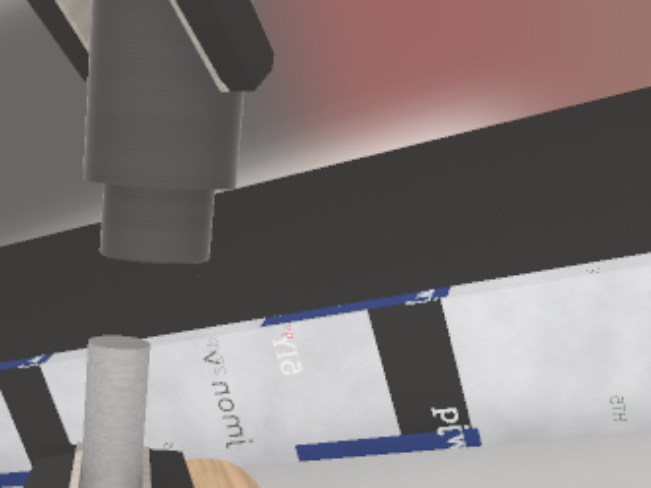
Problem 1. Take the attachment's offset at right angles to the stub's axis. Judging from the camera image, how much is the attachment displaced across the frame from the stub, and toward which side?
3.8 mm toward the right
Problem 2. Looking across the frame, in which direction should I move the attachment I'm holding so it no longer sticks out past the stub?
To the left.
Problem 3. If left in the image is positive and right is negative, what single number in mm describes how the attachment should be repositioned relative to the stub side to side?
+3.8 mm
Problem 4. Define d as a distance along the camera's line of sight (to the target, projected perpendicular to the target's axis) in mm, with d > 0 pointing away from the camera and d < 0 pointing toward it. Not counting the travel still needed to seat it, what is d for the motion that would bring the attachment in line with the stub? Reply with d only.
1.8
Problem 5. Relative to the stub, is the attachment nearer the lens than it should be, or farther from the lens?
Nearer
